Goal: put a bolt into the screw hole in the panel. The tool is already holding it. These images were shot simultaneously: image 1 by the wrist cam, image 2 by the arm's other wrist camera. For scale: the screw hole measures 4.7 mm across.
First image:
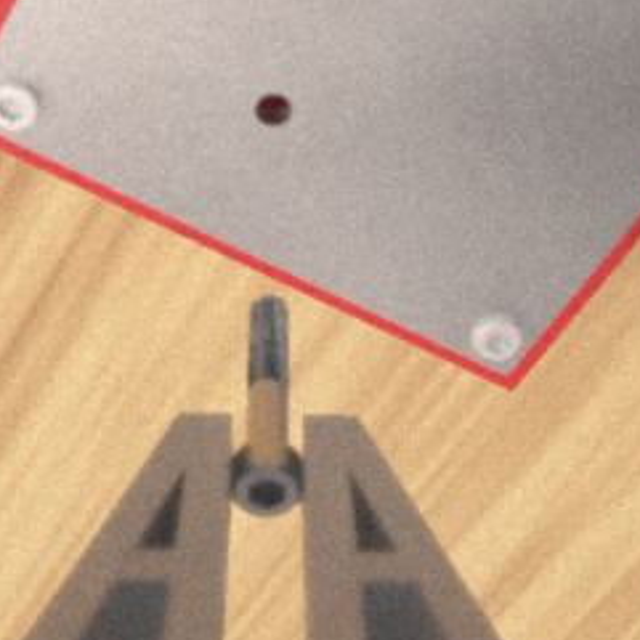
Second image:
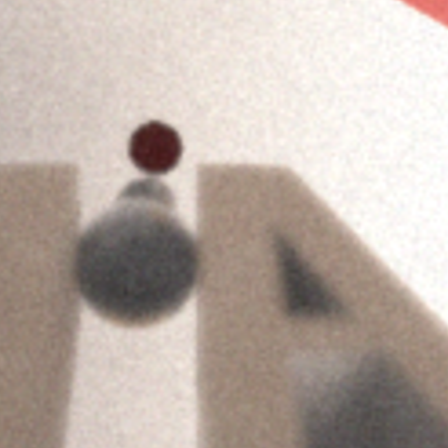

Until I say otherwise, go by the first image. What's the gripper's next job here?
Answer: It's lined up and straight, so push it straight in.
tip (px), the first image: (268, 309)
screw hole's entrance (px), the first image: (273, 110)
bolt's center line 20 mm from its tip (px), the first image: (267, 452)
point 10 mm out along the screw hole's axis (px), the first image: (273, 150)
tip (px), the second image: (147, 207)
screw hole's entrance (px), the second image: (155, 148)
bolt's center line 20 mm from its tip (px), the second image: (138, 253)
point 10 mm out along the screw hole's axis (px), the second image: (153, 159)
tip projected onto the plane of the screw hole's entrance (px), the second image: (157, 149)
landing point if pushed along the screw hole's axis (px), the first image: (272, 109)
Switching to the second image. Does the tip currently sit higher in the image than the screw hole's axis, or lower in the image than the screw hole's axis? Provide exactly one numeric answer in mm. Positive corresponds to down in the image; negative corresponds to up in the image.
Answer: 0
